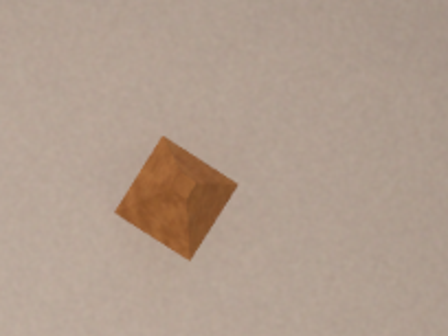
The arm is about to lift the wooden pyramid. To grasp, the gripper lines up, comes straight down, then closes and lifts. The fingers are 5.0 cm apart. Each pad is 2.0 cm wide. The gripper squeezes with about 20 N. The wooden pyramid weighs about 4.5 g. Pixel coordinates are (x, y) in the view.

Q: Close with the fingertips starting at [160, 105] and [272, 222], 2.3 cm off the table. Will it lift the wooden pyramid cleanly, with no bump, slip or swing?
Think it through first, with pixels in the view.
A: Way in: clear.
Between the pads: nothing. They close 0.3 cm short of it.
Answer: No
